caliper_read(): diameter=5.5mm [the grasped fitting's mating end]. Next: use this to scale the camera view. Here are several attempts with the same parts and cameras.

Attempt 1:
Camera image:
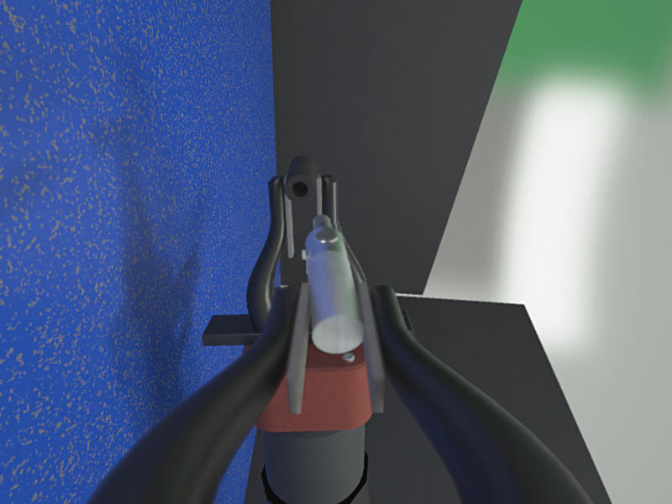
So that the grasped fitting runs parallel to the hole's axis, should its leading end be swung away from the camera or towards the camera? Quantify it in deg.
3° away
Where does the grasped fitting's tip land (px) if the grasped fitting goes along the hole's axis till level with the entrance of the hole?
(321, 197)
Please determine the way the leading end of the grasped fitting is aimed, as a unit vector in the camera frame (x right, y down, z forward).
[-0.11, -0.55, 0.83]

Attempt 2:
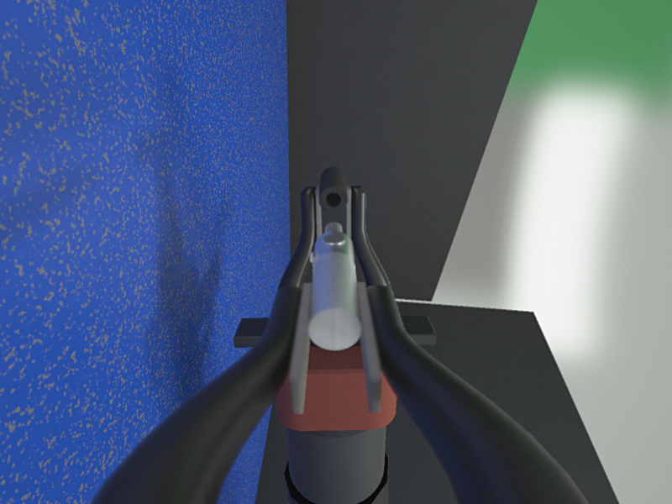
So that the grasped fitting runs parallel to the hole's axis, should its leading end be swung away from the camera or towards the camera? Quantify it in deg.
0°
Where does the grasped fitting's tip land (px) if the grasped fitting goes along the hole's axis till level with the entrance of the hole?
(333, 200)
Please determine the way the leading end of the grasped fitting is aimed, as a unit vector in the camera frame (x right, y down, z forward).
[-0.01, -0.48, 0.88]

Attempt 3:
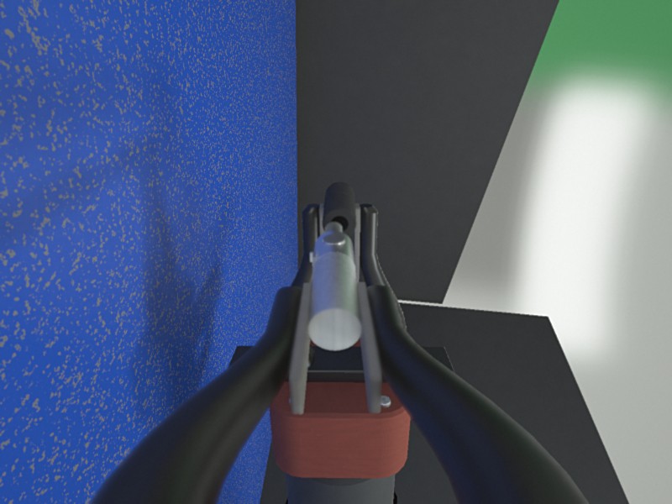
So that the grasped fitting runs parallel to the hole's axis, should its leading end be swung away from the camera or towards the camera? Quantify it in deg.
1° towards
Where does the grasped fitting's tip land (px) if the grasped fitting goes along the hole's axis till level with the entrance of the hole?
(333, 225)
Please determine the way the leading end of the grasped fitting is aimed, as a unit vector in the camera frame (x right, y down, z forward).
[-0.01, -0.48, 0.88]

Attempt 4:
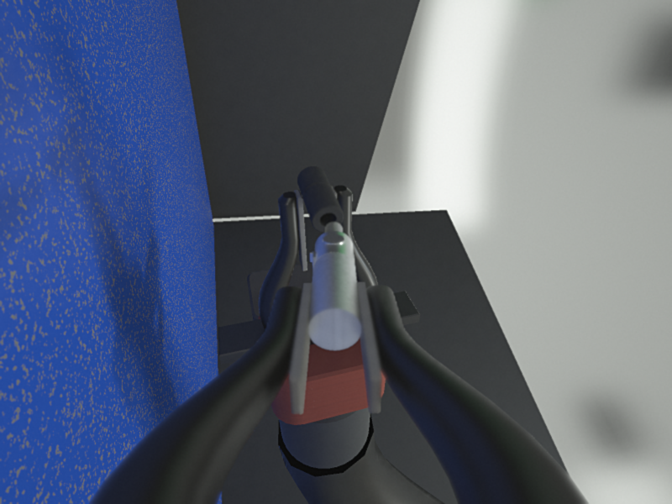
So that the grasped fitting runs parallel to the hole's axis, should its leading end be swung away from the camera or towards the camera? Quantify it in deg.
19° towards
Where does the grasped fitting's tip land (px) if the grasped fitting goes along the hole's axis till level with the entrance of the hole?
(327, 215)
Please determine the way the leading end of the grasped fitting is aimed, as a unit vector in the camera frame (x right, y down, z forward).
[-0.01, -0.48, 0.88]

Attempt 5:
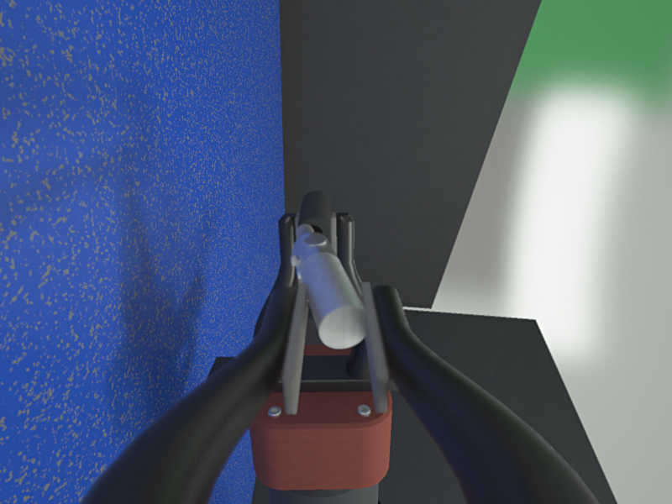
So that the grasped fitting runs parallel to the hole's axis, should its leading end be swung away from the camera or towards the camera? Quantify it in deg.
3° towards
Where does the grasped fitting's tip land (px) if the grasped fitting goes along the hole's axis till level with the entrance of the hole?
(304, 229)
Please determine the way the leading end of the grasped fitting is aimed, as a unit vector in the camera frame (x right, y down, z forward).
[-0.25, -0.45, 0.86]
